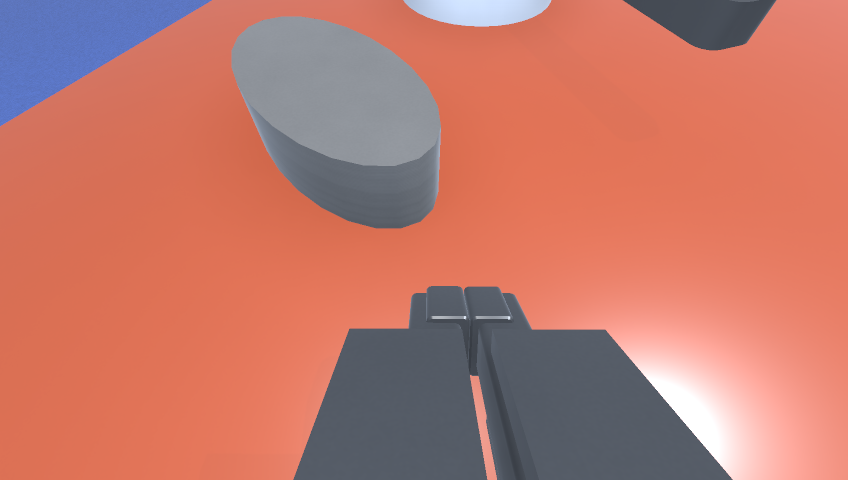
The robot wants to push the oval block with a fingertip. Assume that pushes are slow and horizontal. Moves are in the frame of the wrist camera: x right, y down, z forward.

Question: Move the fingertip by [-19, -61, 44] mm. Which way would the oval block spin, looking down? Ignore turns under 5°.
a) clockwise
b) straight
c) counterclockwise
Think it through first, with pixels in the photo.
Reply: The push goes from [462, 312] to [401, 135].
In the photo, it goes mostly up.
The center of mass is at [334, 111].
The push's line passes right of the center of mass.
Pushing up, right of the center of mass, turns it counterclockwise.
Answer: c

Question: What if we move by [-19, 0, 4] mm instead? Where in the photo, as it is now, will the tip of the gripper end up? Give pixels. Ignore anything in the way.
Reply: [394, 309]

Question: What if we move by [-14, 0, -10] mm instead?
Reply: [409, 320]

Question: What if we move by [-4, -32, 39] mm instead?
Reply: [442, 208]
